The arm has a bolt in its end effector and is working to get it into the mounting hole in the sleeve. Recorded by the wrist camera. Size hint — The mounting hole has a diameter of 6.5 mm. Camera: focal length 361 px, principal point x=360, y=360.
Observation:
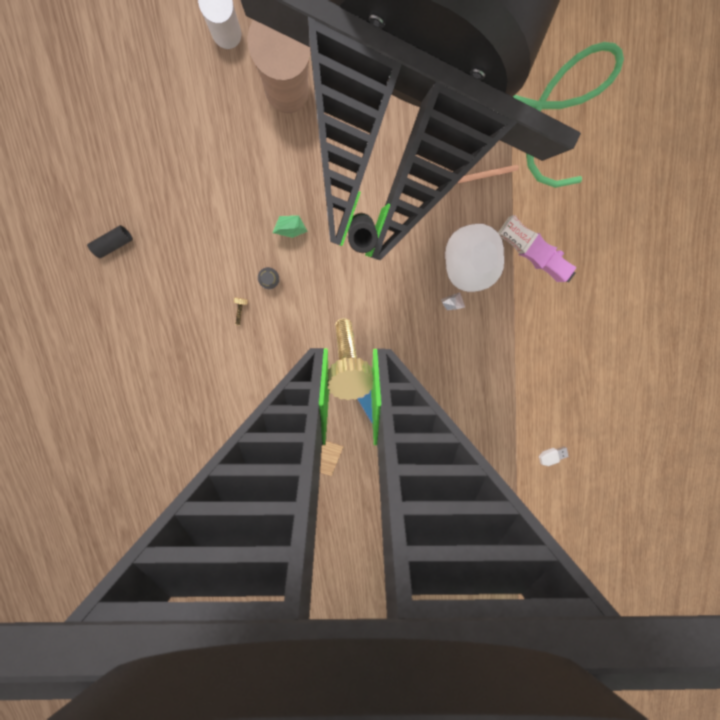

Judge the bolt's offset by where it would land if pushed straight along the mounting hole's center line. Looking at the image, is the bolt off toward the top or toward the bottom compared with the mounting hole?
It's off toward the bottom of the image.

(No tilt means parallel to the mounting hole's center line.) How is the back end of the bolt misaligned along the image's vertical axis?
Tilted down

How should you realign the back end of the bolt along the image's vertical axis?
Tilt it up

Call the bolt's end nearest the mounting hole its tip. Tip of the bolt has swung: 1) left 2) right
1

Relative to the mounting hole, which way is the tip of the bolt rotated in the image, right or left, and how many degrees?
Left, 5.3 degrees

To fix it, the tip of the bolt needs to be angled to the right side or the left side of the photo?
It needs to be angled to the right side.

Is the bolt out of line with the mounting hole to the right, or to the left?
left
